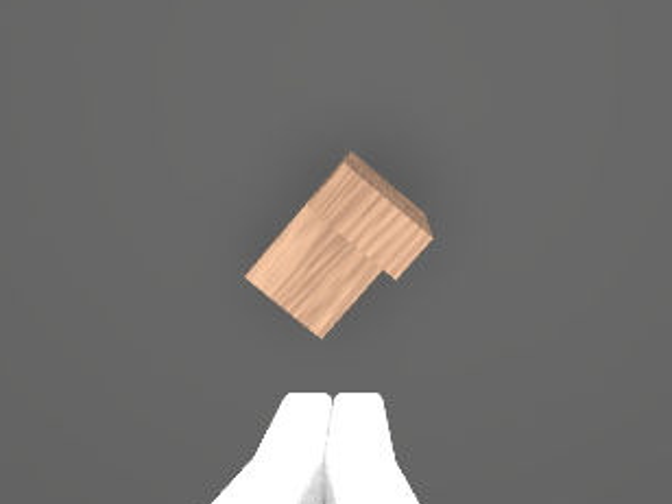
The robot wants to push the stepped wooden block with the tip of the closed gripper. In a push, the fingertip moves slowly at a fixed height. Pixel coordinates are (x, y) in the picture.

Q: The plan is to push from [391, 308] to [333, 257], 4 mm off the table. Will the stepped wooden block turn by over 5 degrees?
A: Yes.
